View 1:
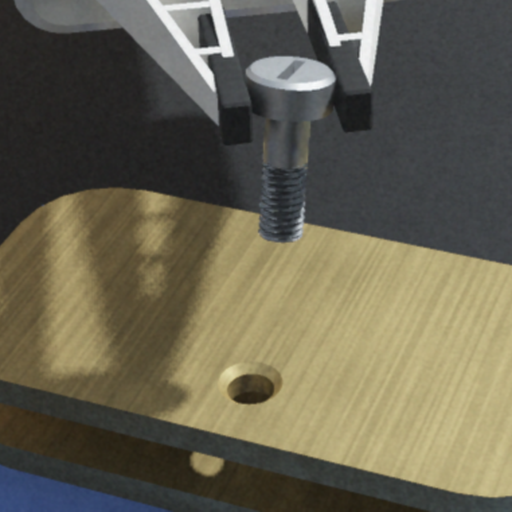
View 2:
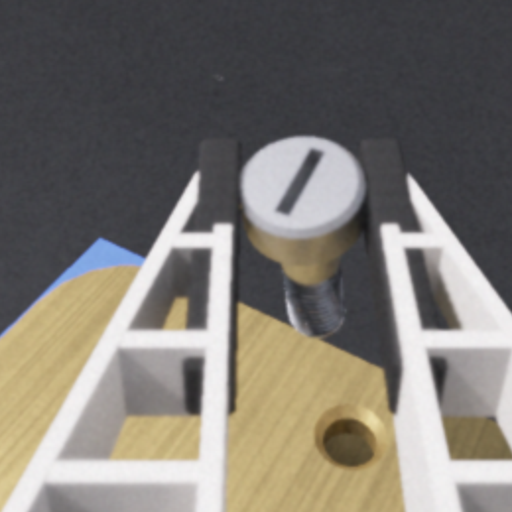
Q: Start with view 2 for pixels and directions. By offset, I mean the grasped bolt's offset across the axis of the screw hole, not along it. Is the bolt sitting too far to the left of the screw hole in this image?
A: Yes
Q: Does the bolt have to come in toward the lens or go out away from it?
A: out
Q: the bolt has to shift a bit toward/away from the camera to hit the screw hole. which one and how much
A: away, 3 mm
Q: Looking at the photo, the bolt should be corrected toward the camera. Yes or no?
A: No
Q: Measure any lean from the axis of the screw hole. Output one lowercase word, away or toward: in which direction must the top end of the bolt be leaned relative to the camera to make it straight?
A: away
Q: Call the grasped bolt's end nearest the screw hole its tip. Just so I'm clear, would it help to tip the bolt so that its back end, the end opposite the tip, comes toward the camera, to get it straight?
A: No
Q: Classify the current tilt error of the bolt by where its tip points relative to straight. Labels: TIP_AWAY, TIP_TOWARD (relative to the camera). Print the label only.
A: TIP_AWAY
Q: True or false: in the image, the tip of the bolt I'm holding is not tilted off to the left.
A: True
